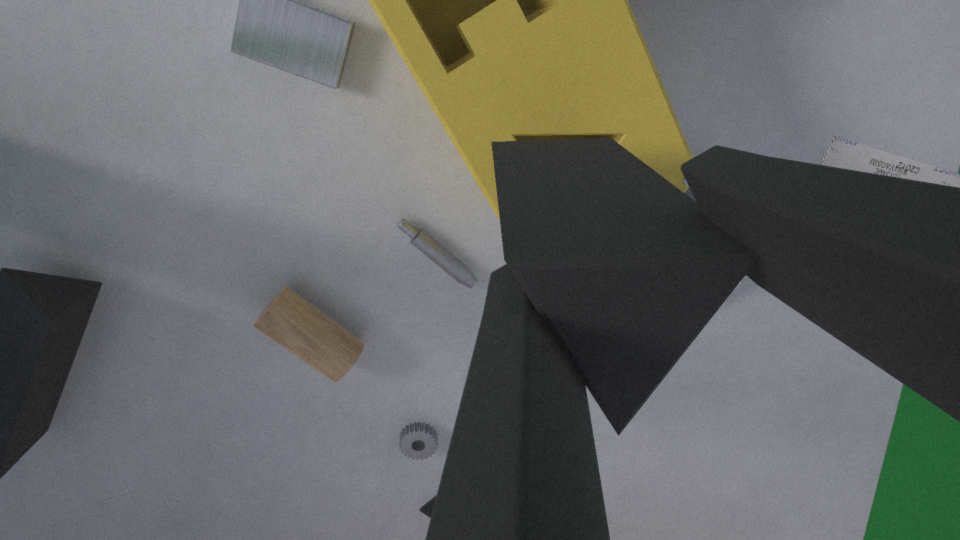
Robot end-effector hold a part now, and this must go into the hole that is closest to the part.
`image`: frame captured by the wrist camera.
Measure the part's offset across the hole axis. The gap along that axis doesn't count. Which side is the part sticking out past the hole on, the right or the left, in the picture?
left

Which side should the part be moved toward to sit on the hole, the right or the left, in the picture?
right

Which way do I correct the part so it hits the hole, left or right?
right

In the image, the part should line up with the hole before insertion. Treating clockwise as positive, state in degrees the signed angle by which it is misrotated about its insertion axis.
-2°

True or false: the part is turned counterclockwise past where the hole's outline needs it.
True

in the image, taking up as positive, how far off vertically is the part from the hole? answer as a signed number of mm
+2.2 mm

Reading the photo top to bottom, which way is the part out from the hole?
Toward the top

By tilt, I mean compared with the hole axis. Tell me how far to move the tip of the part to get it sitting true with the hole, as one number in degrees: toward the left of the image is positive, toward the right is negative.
4°

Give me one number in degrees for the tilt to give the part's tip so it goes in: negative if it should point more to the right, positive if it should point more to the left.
+4°
